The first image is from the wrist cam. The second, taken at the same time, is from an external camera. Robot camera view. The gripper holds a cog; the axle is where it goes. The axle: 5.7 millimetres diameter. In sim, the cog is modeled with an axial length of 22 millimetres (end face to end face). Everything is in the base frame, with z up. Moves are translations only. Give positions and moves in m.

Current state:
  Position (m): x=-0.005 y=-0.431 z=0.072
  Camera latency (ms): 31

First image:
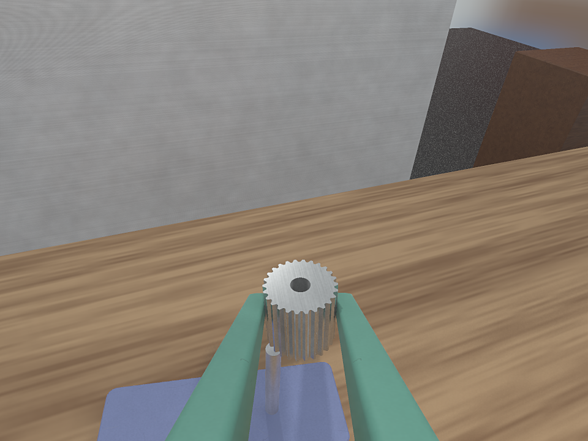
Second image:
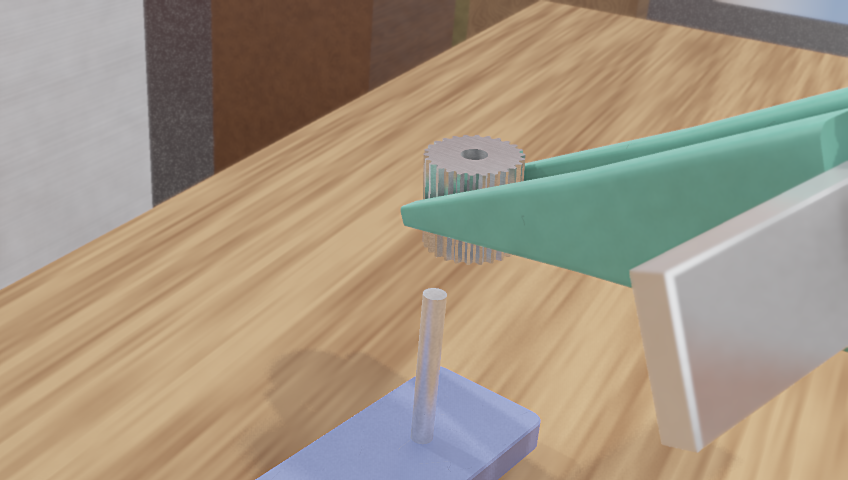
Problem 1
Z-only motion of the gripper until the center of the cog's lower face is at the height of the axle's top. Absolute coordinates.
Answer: x=-0.005 y=-0.431 z=0.060

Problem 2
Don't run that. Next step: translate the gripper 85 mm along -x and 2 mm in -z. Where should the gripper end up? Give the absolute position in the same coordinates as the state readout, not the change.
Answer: x=-0.090 y=-0.431 z=0.070

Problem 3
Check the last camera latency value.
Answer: 31 ms
